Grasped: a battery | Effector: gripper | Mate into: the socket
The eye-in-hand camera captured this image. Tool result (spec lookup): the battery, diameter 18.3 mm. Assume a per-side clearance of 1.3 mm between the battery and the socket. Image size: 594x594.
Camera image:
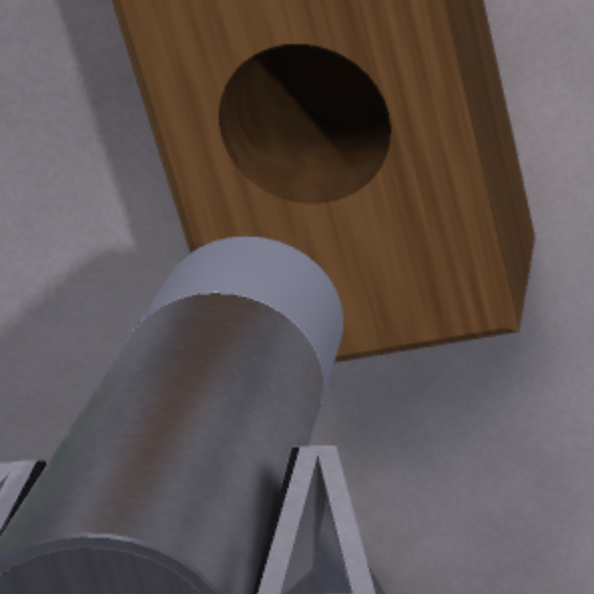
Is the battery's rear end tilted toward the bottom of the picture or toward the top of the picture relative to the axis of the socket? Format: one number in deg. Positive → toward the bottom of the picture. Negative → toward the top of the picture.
0
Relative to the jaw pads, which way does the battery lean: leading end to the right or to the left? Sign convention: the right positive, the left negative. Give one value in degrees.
-3
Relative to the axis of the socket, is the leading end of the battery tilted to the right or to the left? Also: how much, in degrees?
3° left
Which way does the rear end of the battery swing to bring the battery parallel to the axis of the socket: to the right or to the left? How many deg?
3° left
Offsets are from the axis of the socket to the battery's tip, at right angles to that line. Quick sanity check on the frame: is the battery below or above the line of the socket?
Below
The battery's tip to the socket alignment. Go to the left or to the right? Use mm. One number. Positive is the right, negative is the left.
-0.4
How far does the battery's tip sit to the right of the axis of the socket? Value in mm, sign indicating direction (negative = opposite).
0.4
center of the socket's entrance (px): (305, 125)
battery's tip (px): (253, 317)
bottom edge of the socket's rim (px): (316, 203)
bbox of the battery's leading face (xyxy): [160, 235, 343, 395]
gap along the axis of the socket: 39.6 mm
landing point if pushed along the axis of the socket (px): (320, 207)
